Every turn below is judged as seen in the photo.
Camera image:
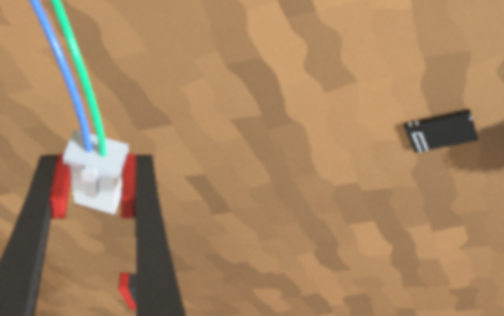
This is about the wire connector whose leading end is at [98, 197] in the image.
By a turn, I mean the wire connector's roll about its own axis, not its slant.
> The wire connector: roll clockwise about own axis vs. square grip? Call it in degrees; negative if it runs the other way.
17
